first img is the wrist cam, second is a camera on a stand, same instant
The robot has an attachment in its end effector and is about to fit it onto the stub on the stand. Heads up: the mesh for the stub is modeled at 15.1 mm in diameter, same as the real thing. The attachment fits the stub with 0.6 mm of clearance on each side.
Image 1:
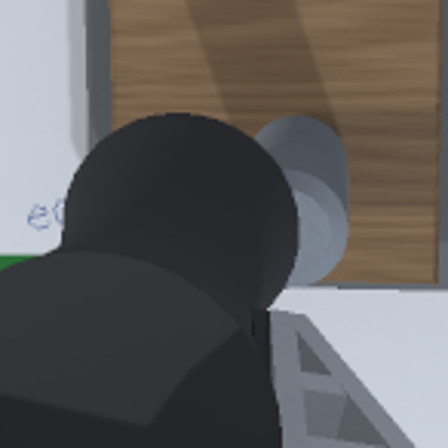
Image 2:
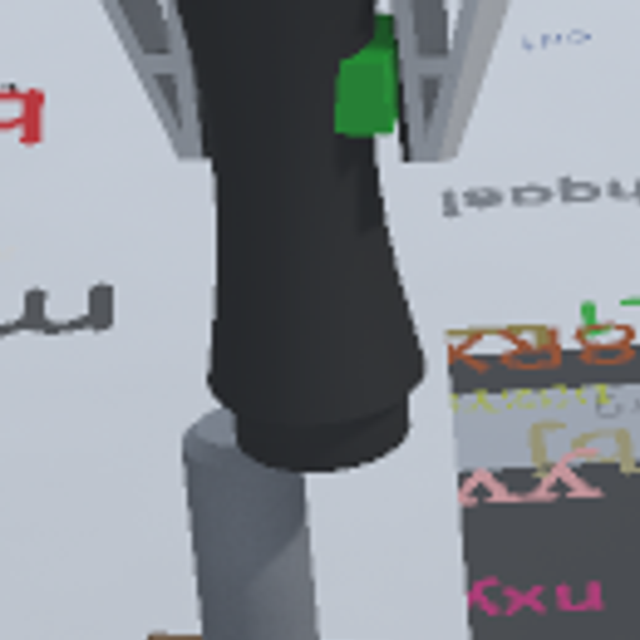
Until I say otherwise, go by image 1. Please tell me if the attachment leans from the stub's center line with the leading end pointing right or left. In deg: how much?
Left, 1°

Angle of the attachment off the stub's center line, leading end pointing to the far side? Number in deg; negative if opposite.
0

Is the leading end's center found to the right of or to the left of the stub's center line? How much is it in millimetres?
Left, 12.0 mm
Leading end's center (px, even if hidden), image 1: (187, 212)
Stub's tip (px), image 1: (284, 233)
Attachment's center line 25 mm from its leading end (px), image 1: (161, 271)
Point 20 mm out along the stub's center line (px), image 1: (276, 283)
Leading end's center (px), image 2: (323, 432)
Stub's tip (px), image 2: (239, 424)
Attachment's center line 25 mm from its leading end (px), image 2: (303, 248)
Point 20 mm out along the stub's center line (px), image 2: (224, 279)
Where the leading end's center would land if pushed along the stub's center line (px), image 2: (323, 440)
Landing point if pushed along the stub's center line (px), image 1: (188, 210)
